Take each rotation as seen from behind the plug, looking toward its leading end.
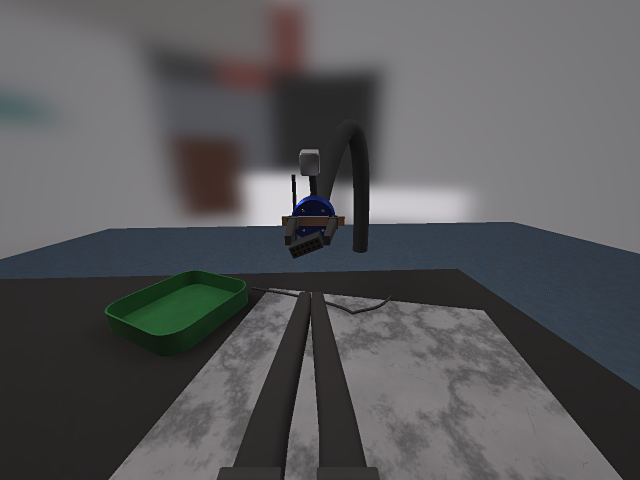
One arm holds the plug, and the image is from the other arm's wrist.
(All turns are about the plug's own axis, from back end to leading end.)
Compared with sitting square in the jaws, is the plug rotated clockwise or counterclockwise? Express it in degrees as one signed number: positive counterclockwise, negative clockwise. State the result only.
-23
